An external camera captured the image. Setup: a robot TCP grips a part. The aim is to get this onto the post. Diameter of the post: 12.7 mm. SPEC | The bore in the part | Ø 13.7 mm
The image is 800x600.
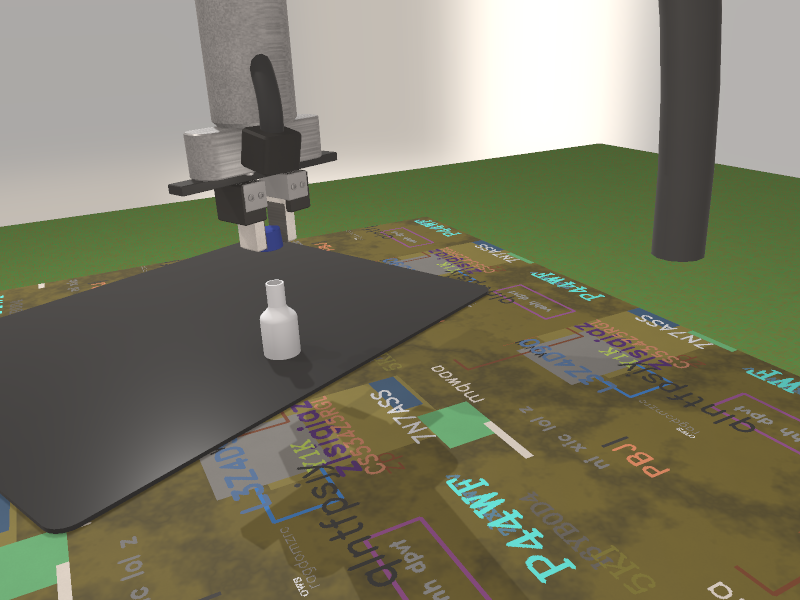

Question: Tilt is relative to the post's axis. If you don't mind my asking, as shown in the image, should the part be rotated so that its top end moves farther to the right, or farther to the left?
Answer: Its top end should move 5° farther to the right.
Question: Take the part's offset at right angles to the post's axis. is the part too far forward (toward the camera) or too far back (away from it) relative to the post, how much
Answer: too far forward, 4 mm
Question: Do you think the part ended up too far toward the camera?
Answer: Yes
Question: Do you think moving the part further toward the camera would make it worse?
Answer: Yes
